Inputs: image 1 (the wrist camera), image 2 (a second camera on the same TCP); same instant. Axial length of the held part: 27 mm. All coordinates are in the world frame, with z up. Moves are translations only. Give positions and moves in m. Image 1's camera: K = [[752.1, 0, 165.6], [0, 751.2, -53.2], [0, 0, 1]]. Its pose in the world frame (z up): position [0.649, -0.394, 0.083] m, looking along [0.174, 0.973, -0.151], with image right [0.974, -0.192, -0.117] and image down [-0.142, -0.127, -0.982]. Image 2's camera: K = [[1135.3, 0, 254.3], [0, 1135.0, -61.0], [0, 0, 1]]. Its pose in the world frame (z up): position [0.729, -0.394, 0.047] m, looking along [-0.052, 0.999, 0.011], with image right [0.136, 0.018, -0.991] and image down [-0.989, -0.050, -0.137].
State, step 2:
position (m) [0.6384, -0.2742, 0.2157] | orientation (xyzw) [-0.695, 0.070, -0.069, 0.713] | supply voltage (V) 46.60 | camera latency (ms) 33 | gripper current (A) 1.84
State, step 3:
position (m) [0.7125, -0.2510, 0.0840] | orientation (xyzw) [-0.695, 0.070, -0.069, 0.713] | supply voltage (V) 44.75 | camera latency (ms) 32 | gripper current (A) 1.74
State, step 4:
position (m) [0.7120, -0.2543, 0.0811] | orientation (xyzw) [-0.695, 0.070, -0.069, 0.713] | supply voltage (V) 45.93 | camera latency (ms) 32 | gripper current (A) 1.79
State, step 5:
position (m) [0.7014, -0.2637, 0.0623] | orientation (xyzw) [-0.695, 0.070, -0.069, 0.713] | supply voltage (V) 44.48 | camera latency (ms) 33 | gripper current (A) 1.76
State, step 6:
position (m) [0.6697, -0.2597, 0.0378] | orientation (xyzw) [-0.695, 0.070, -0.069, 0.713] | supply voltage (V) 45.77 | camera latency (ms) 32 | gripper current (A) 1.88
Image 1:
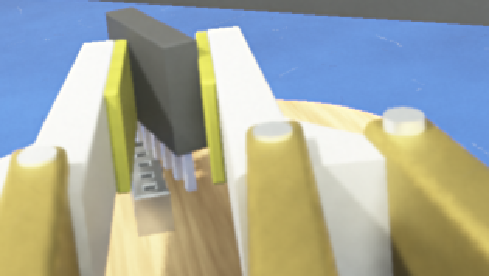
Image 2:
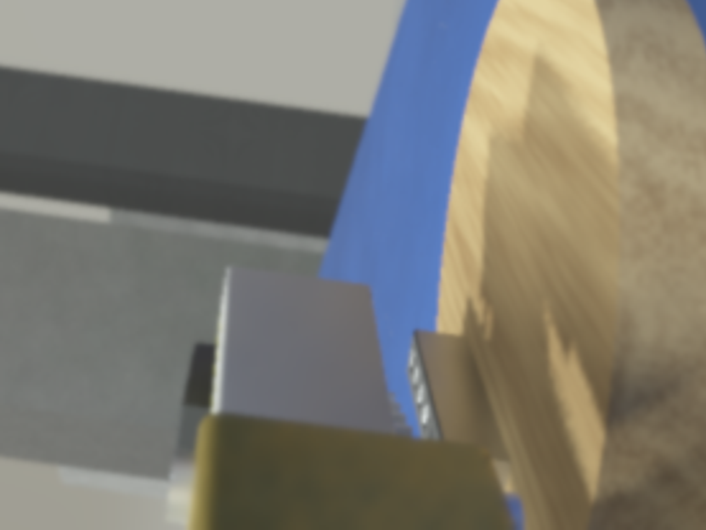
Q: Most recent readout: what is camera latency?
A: 32 ms

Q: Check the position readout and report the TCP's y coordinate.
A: -0.2597 m

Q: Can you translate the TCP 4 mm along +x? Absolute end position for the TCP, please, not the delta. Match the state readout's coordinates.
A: [0.6737, -0.2597, 0.0378]
